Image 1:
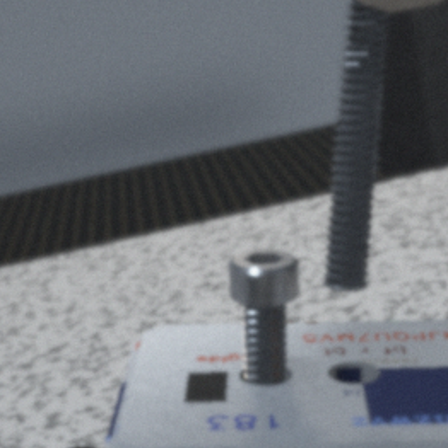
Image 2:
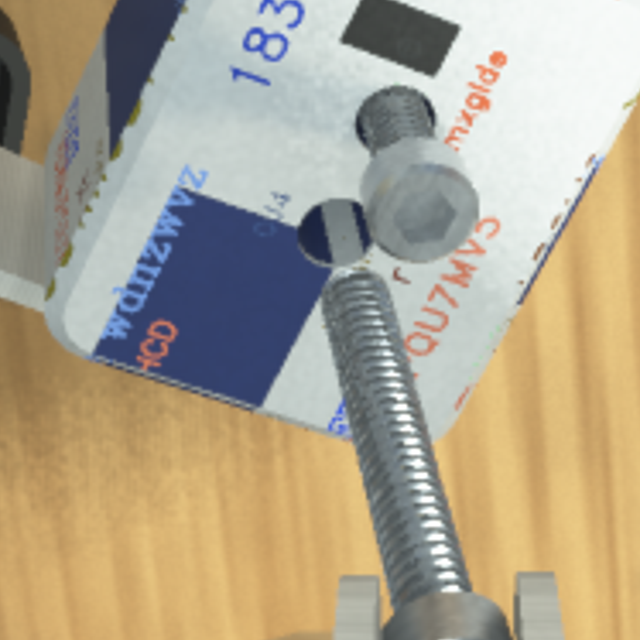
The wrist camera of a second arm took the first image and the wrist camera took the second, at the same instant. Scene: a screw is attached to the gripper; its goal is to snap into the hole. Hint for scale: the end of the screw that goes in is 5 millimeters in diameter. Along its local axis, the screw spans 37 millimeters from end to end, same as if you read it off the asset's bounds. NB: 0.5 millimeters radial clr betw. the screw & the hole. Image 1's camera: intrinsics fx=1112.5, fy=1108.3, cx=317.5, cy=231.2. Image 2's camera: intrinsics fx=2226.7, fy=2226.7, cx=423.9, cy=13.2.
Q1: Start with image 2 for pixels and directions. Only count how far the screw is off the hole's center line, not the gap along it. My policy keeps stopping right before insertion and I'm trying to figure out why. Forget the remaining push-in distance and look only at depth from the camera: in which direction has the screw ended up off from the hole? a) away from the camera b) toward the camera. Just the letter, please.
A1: b
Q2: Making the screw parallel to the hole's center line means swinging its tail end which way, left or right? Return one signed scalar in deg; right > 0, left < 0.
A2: -1
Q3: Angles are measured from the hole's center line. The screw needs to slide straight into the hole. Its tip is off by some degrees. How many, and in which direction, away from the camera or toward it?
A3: 6 degrees, toward the camera.
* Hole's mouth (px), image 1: [354, 372]
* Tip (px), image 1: [344, 286]
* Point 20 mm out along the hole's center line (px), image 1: [355, 203]
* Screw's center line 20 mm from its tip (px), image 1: [359, 105]
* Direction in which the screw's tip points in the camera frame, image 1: [-0.07, 0.97, 0.23]
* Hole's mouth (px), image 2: [337, 233]
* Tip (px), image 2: [354, 294]
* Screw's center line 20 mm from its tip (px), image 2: [404, 491]
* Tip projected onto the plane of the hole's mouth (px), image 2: [336, 218]
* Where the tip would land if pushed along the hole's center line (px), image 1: [344, 375]
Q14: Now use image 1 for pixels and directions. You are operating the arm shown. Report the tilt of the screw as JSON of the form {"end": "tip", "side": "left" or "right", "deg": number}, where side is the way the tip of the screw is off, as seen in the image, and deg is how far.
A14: {"end": "tip", "side": "left", "deg": 4}
